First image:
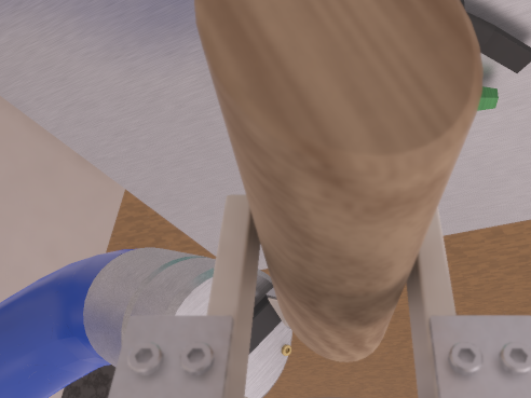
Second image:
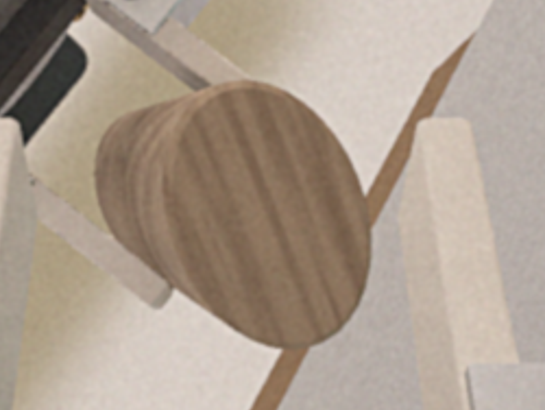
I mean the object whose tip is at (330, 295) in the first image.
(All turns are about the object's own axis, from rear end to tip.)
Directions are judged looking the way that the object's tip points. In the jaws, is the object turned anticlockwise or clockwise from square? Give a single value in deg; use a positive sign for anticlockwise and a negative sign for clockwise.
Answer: +28

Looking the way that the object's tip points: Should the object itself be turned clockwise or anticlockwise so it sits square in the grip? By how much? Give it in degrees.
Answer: 28 deg clockwise

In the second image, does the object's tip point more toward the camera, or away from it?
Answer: Toward

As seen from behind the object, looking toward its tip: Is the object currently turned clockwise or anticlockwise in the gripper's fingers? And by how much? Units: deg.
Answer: 28 deg anticlockwise

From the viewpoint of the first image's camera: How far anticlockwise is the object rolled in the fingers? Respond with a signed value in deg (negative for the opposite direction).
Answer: +28
